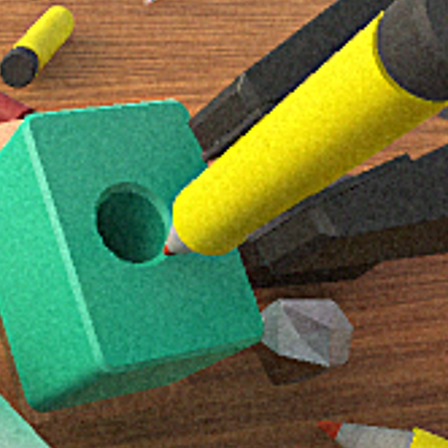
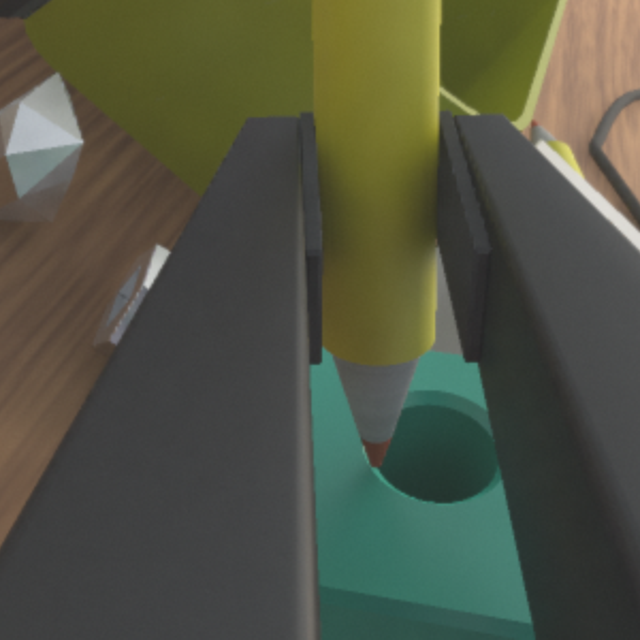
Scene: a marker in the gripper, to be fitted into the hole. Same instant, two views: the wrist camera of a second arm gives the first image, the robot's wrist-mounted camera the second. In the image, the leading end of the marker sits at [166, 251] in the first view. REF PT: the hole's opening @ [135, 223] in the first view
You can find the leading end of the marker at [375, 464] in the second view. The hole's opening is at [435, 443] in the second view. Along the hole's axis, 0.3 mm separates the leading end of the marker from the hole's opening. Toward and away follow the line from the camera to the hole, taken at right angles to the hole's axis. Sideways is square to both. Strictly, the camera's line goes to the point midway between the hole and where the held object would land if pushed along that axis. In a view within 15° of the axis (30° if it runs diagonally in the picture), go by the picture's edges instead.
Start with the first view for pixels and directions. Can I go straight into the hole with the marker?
No. Tilt the marker's tail end 10° to the far side, pivoting on its leading end. Move the marker 10 mm toward the top of the picture and 2 mm to the near side. Then guide it straight in.
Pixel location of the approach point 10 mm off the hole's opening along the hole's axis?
[158, 204]
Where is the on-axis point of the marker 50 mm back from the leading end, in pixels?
[287, 157]
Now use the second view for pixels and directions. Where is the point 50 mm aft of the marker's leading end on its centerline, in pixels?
[376, 130]
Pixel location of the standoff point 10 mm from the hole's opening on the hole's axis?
[438, 389]
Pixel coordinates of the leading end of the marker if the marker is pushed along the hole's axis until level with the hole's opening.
[375, 465]
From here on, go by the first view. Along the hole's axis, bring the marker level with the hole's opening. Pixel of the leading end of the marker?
[165, 252]
